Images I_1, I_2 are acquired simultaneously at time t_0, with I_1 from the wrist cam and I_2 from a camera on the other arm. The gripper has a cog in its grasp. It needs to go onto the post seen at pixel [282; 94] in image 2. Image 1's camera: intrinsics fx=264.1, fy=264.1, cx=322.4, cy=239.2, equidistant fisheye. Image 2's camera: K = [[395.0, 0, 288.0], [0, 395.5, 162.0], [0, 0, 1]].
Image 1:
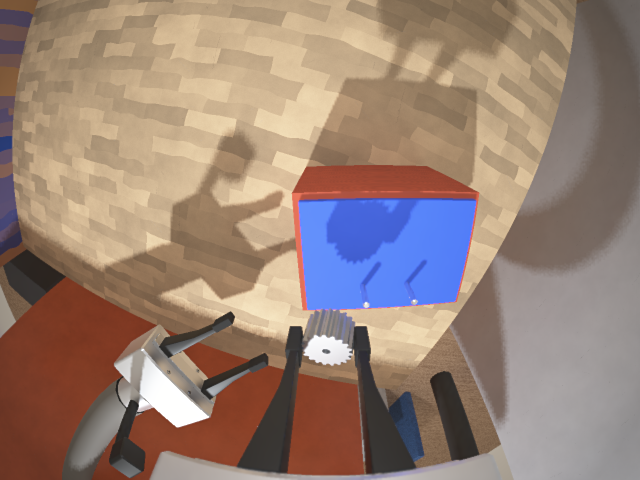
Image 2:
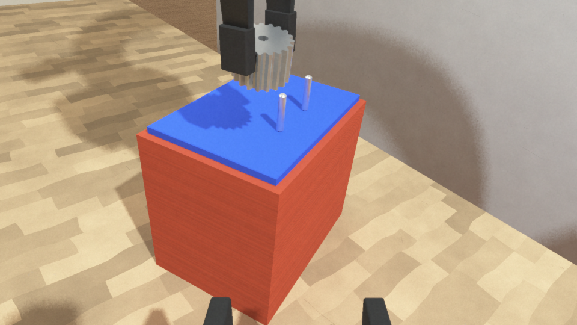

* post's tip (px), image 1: (366, 305)
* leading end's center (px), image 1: (331, 324)
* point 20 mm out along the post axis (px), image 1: (369, 324)
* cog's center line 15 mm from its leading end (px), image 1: (328, 342)
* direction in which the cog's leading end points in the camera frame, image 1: [0.18, -0.51, 0.84]
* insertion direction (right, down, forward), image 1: [0.02, -0.42, 0.91]
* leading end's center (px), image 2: (260, 74)
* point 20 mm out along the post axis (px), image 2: (285, 63)
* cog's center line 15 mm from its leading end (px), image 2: (262, 50)
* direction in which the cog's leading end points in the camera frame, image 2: [-0.10, 0.69, 0.72]
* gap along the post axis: 20.8 mm
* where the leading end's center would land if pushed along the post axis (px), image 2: (259, 108)
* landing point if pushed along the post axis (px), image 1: (331, 305)
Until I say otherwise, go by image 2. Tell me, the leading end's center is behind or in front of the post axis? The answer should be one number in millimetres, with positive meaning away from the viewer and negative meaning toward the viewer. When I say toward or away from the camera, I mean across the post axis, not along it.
-21.4
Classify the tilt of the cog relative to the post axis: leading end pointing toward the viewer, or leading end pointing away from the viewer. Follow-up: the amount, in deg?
11° away
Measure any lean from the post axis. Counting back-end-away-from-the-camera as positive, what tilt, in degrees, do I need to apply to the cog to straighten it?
11 degrees
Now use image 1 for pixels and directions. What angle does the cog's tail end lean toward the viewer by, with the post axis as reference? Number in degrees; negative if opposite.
-6
